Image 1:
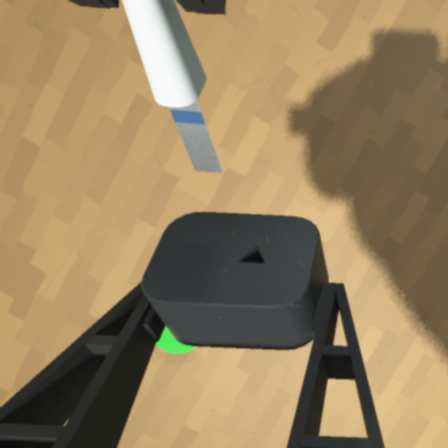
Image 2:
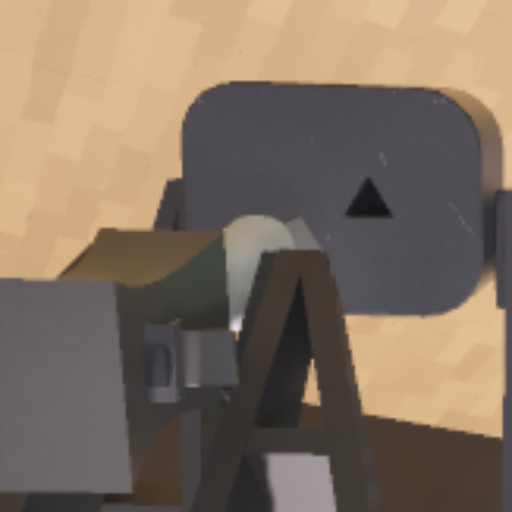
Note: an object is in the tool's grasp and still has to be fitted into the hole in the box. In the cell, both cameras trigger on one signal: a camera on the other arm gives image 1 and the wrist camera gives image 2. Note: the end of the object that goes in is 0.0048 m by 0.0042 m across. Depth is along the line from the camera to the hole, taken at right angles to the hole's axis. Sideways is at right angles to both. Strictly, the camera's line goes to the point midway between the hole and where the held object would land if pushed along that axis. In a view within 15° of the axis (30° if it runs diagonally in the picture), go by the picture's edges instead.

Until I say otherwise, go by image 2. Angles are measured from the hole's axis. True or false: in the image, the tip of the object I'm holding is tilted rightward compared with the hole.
False
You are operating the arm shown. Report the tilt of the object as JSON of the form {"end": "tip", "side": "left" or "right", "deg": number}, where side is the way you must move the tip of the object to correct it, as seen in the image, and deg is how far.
{"end": "tip", "side": "right", "deg": 1.7}
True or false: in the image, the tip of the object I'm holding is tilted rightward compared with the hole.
False
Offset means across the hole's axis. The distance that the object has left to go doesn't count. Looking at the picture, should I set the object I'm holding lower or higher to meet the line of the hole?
higher
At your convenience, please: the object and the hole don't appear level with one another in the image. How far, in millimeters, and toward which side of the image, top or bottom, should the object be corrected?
Toward the top, 2.3 mm
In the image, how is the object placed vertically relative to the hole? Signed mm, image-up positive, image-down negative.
-2.3 mm
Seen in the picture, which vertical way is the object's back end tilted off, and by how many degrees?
Down, 2.5°
